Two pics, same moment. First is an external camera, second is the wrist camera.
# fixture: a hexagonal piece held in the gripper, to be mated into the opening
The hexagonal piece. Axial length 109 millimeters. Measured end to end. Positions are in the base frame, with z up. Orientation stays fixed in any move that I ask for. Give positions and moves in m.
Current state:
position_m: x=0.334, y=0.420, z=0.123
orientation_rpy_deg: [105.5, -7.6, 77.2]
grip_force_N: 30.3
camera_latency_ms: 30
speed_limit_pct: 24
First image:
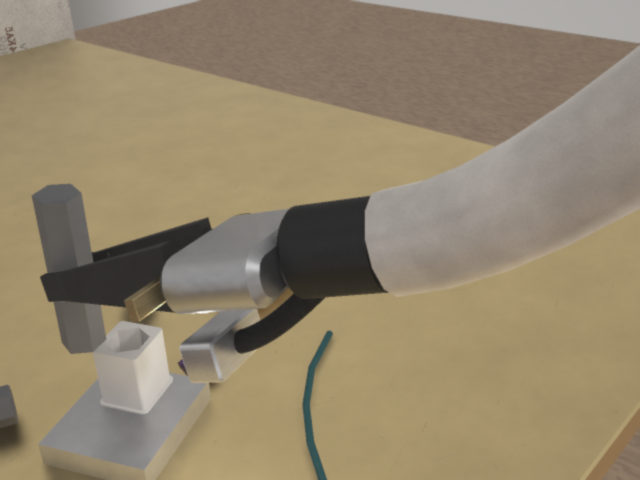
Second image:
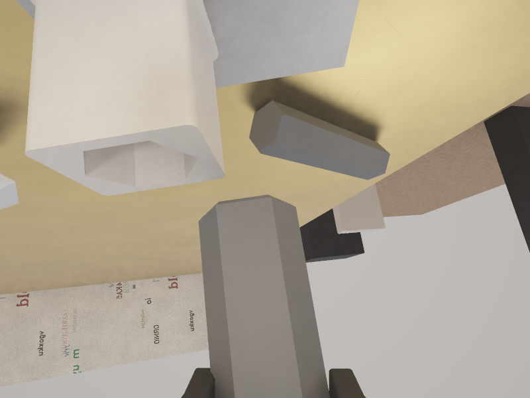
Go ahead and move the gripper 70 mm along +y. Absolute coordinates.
x=0.334, y=0.490, z=0.123
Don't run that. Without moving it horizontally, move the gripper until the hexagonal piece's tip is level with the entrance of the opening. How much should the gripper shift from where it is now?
x=0.000, y=0.000, z=-0.011
